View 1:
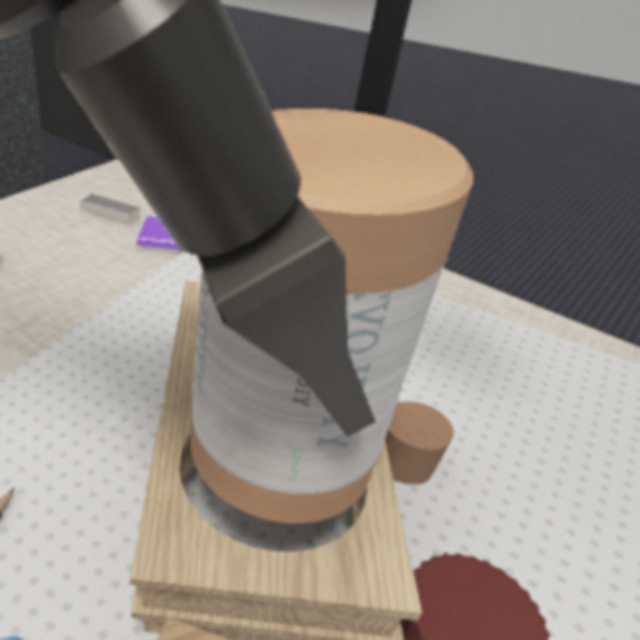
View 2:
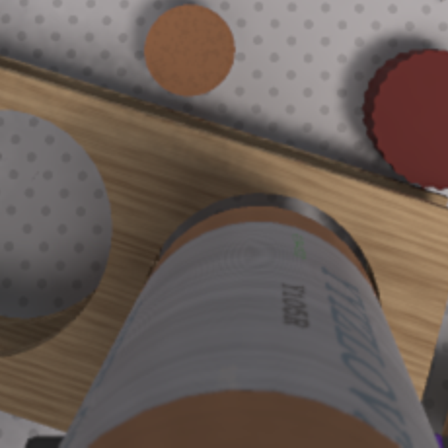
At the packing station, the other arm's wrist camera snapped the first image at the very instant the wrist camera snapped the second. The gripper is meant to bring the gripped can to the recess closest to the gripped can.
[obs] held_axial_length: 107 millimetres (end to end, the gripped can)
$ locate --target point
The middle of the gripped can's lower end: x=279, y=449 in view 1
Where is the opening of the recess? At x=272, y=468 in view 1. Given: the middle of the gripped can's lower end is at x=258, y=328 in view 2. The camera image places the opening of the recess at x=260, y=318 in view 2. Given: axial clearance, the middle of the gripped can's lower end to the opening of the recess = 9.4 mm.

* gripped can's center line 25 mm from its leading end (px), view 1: x=289, y=397
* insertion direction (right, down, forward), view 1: [-0.03, 0.79, 0.61]
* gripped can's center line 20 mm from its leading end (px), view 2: x=256, y=370
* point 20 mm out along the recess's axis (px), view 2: x=258, y=356
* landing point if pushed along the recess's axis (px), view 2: x=259, y=312
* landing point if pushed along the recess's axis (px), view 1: x=276, y=467
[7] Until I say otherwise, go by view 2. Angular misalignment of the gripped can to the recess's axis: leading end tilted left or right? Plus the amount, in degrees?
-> 0°
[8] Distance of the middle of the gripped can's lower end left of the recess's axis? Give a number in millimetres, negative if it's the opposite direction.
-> 0.3
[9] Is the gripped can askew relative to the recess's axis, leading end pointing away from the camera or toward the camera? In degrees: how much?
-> 0°
